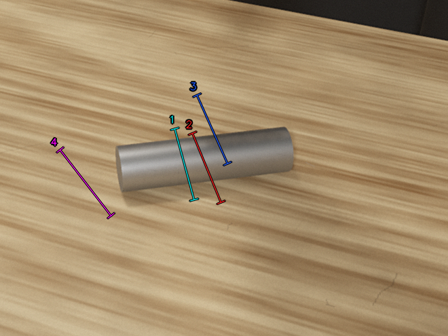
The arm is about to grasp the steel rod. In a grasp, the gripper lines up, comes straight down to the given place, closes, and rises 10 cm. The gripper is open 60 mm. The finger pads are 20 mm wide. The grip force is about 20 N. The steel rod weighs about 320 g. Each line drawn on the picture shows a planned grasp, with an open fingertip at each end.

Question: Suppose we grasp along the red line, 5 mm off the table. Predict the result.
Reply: It's held firmly, and lifts cleanly.
